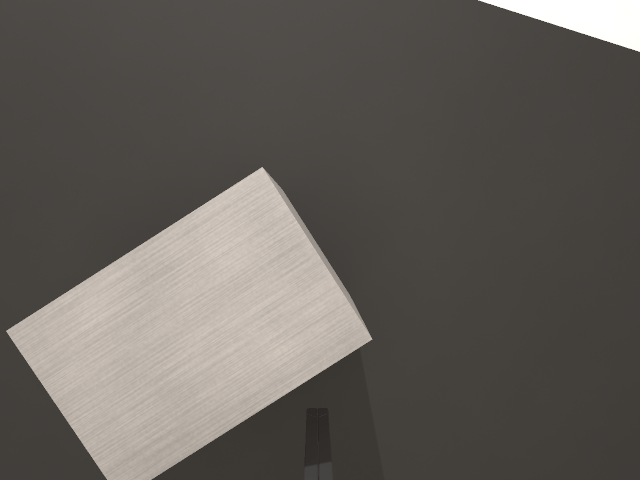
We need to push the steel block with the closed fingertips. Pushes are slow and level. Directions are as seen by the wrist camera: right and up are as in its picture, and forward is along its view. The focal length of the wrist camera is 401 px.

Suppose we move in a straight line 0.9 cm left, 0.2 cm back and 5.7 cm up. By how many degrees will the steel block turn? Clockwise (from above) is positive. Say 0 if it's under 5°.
-36

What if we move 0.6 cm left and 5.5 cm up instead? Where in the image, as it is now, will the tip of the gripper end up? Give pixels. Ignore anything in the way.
(301, 275)
